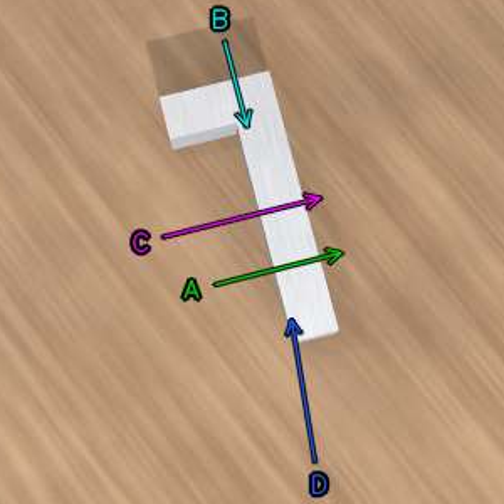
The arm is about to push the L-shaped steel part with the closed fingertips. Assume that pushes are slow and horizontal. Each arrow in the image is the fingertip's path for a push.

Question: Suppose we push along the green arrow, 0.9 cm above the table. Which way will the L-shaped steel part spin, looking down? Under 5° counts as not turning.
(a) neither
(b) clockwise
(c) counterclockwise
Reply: c
